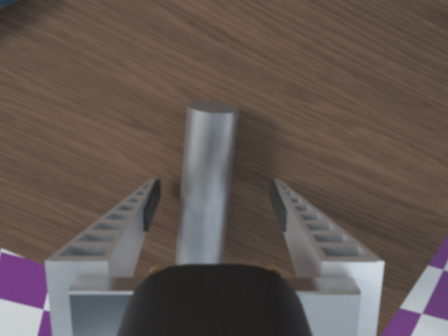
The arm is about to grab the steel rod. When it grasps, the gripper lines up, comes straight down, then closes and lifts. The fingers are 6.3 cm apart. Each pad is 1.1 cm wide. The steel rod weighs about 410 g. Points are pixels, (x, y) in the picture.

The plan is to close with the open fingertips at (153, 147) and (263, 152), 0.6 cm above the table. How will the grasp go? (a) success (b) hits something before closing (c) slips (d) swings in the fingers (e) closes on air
a
